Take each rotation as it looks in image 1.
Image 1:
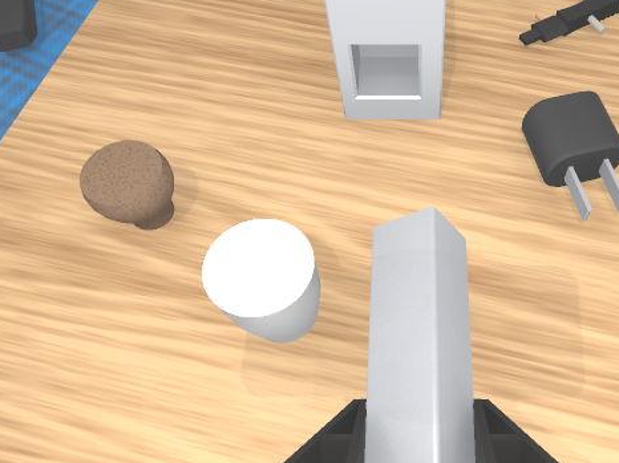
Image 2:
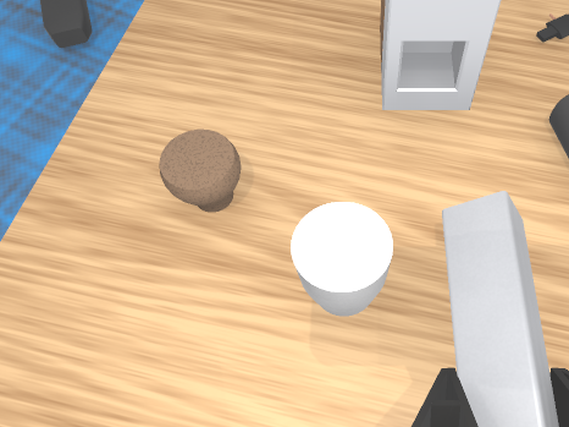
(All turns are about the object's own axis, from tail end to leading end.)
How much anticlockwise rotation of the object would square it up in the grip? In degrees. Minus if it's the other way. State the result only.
-31

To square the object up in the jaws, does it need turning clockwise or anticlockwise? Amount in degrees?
31° clockwise
